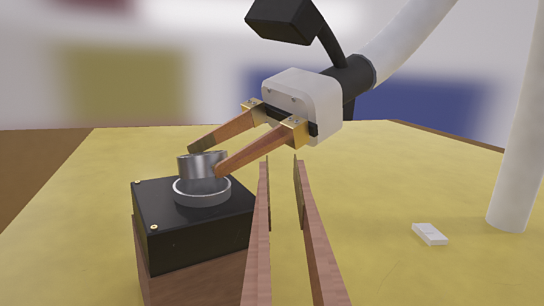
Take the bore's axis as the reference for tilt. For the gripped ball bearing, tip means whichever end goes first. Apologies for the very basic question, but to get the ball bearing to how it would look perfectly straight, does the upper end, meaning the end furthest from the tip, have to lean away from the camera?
No
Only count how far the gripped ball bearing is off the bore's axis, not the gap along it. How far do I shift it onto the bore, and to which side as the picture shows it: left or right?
2.3 mm to the left
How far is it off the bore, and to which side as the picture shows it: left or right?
2.3 mm to the right
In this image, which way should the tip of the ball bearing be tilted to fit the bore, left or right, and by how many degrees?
Left, 6.1 degrees
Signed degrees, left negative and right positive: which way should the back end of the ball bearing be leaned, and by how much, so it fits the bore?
+6.1°
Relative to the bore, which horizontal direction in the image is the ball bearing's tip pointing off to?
Right
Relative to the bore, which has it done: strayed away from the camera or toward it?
away
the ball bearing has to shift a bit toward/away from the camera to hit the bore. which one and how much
toward, 4.0 mm
